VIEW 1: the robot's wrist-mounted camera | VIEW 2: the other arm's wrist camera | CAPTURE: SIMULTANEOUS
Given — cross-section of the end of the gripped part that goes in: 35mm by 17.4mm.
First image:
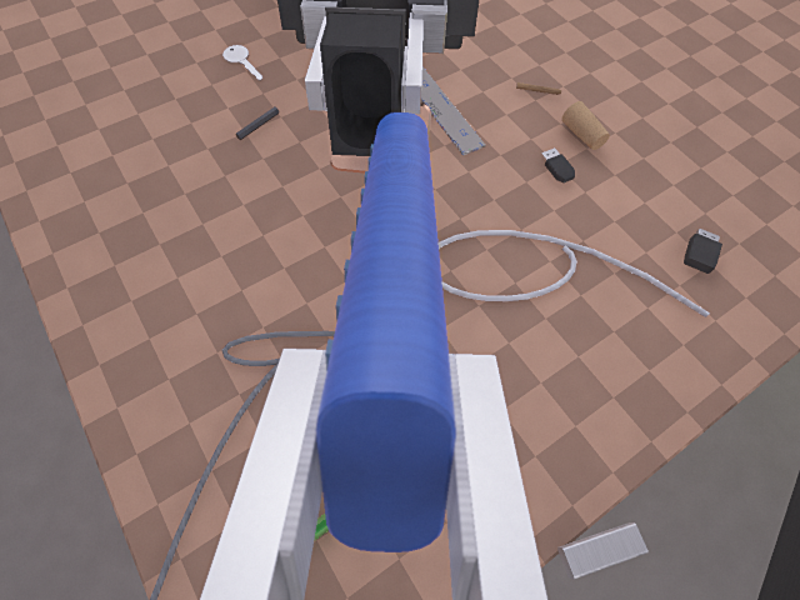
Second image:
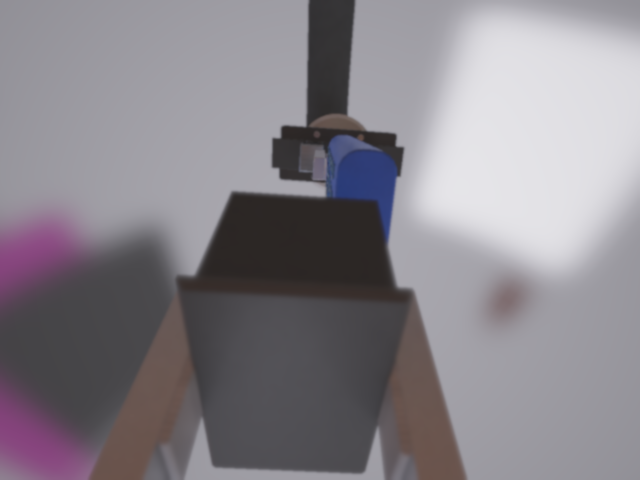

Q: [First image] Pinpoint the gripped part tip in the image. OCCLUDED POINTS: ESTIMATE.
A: (401, 163)
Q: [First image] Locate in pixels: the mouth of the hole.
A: (362, 106)
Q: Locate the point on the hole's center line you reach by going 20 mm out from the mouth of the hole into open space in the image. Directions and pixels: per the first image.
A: (357, 136)
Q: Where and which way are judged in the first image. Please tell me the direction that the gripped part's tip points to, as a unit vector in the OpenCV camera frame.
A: [0.02, -0.58, 0.82]
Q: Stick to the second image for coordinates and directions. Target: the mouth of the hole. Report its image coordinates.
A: (300, 285)
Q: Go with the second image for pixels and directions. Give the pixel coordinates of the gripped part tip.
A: (363, 210)
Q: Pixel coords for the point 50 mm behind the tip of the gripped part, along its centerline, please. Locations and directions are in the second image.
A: (351, 184)
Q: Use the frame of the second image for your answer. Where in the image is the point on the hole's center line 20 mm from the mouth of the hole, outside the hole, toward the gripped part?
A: (304, 236)
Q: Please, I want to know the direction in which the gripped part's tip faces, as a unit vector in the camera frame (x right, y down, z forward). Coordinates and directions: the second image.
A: [0.00, 0.30, -0.95]
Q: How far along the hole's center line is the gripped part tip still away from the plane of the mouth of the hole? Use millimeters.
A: 32.5 mm
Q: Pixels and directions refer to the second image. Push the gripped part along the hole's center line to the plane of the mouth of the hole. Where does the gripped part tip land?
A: (375, 283)
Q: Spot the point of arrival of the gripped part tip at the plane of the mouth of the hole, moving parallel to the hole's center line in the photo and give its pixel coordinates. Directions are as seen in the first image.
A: (404, 112)
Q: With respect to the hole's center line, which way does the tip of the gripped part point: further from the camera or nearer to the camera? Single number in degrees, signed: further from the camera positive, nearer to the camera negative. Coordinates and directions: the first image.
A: +17
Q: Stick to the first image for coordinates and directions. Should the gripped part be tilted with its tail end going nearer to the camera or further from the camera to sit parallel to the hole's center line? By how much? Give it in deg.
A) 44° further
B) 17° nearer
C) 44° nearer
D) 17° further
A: D
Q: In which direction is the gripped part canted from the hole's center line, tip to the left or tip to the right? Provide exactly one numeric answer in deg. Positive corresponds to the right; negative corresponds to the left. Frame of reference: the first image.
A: +1
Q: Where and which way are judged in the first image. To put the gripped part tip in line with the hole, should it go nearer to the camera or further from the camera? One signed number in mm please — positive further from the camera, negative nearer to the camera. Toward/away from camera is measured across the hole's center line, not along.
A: -0.1
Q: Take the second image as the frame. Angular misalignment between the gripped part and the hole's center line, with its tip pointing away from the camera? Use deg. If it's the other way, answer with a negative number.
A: -17
